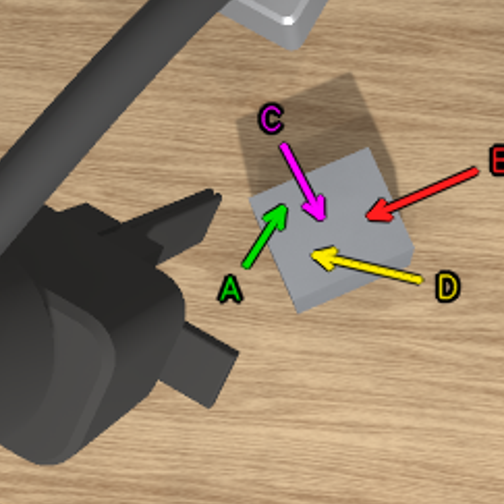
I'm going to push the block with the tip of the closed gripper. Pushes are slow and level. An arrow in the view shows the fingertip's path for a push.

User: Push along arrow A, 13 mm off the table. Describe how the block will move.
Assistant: It slides, and turns clockwise by about 30° (seen from above).
